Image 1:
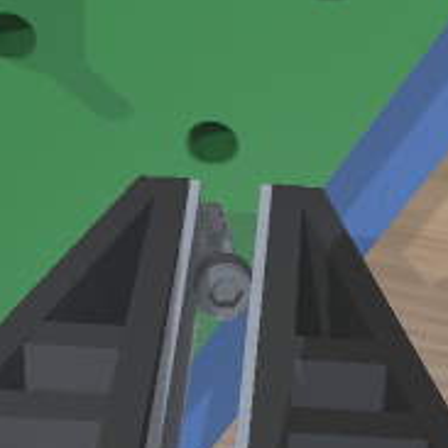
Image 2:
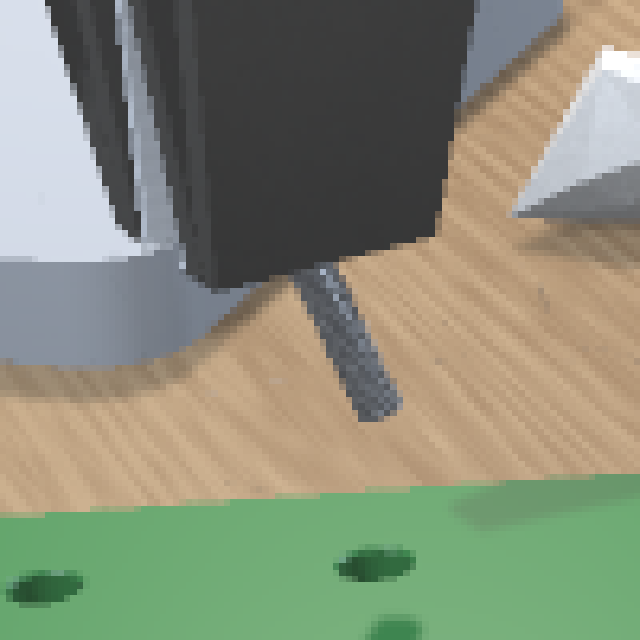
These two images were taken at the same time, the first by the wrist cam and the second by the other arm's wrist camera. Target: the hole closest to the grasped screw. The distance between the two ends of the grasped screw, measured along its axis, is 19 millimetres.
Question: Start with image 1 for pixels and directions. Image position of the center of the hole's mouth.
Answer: [211, 143]

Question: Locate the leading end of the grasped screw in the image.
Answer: [209, 217]

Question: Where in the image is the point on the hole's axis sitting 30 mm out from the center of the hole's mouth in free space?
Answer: [179, 353]

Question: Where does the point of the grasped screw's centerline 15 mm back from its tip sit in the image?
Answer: [221, 274]

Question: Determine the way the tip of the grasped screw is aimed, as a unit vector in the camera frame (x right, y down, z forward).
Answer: [-0.19, -0.28, 0.94]

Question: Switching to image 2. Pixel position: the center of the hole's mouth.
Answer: [375, 563]

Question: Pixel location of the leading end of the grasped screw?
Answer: [381, 411]

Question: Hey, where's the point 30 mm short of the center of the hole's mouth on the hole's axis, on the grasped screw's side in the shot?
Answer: [332, 91]

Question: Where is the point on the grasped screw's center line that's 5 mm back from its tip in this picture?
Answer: [347, 341]

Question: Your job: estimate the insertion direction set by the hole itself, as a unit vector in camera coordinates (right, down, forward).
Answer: [0.08, 0.91, 0.41]

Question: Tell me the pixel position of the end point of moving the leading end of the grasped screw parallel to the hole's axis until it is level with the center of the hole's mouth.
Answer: [394, 553]

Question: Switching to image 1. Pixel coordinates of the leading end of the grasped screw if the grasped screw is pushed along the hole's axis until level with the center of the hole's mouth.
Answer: [217, 159]

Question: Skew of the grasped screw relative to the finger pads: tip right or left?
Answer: left

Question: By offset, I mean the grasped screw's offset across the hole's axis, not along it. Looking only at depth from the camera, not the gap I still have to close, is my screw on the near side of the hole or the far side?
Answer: It's on the far side.

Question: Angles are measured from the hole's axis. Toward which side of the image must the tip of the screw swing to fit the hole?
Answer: Right

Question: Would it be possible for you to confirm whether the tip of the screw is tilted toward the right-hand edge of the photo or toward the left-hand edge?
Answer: It is tilted toward the left-hand edge.

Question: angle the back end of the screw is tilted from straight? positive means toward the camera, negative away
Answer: +18°

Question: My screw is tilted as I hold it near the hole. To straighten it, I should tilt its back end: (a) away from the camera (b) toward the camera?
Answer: a

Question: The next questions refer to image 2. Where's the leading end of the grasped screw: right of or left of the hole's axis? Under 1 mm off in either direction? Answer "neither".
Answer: right
